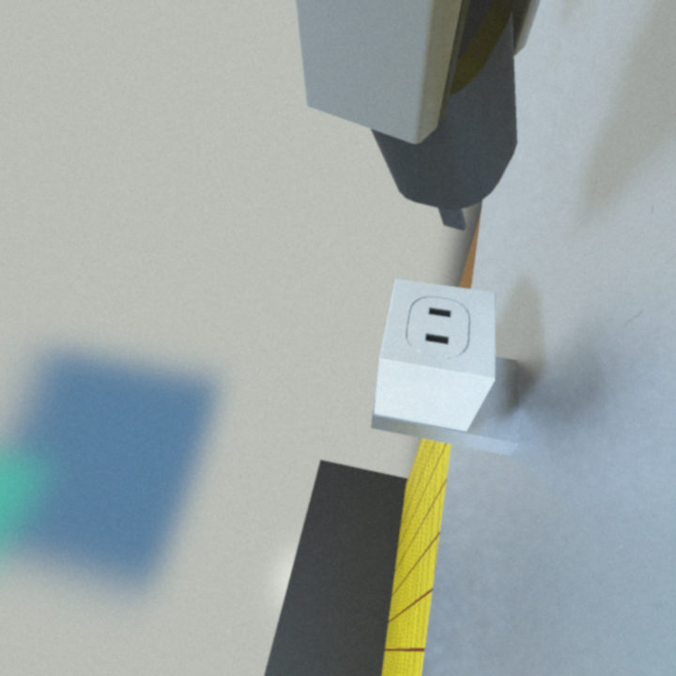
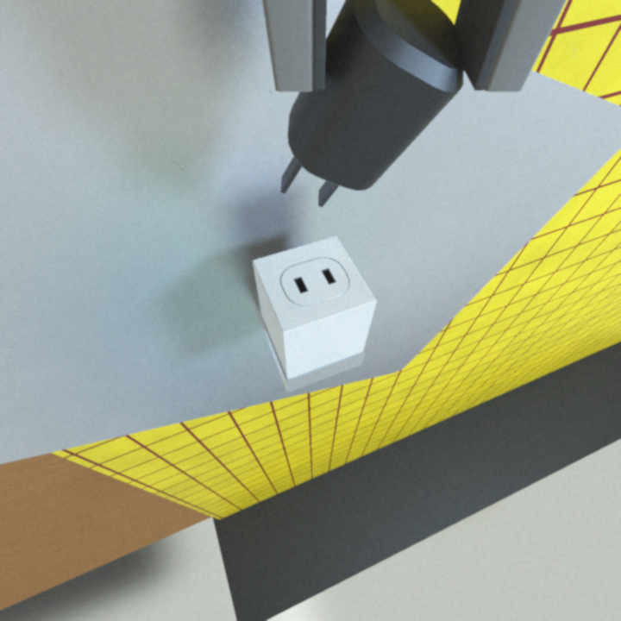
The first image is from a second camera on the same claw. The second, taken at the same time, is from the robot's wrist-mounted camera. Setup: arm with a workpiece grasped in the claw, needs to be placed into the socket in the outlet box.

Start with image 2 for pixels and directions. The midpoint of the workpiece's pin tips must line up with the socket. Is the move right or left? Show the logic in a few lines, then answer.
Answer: Leading end at (301, 192), socket at (314, 280)
Gap along the axis ≈ 47.7 mm
Pushed straight in, it lands at (302, 285)
Its miss has a component of 12.2 px left
Scale that way ≈ 2.39 px/mm
Offset = 12.2 / 2.39 = 5.1 mm
Answer: Right
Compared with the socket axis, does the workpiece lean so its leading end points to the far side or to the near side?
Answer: Far side
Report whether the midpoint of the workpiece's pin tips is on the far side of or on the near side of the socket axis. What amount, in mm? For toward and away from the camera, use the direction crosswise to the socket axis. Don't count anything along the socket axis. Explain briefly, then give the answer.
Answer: Image 2: leading end at (301, 192), socket at (314, 280)
Image 1: leading end at (465, 207), socket at (438, 325)
Let g be the gap along the axis, d the offset away from image 2's camera, and s the offset to the right in image 2
s ≈ -5.1 mm
In image 2 it looks 27.1 mm out along the axis: 0.62 g + 0.78 d + 0.02 s = 27.1
In image 1 it looks 34.5 mm out along the axis: 0.63 g - 0.21 d - 0.75 s = 34.5
Solving: g = 47.7 mm, d = -3.0 mm
Answer: Near side, 3.0 mm
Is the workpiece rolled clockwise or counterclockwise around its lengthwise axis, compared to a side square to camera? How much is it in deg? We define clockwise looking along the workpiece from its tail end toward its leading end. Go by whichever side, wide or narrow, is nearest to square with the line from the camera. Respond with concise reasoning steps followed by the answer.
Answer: Across its leading end, its midline runs from (280, 184) to (321, 200)
Square to the camera, that would run from (283, 178) to (320, 206)
So it's rolled about 23° counterclockwise
Answer: Counterclockwise, 23°
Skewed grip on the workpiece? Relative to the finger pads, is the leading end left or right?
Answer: Left
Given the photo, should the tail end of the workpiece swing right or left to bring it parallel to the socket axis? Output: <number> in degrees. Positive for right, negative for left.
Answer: -26
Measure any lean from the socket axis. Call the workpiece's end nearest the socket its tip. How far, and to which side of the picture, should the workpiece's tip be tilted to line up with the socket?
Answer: 26° to the right
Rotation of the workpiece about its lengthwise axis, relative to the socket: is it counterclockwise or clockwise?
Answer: Clockwise
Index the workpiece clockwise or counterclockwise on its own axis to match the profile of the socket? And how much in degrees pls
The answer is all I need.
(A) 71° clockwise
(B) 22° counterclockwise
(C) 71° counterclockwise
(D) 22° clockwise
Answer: B
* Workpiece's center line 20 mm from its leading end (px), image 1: (453, 161)
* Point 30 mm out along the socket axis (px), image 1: (454, 267)
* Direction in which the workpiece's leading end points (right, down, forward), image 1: [0.41, 0.30, 0.86]
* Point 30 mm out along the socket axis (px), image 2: (316, 228)
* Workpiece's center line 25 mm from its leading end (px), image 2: (342, 133)
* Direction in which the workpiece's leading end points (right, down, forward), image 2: [-0.44, 0.36, 0.82]
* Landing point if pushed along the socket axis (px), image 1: (437, 313)
